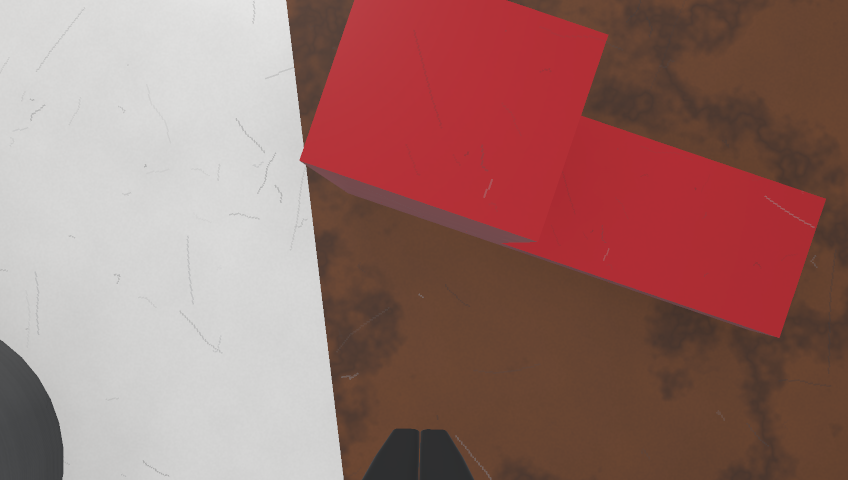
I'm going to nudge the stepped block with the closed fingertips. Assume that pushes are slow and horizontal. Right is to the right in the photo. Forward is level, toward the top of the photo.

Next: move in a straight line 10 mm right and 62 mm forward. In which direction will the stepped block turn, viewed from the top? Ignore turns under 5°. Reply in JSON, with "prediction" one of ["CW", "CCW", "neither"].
{"prediction": "CW"}
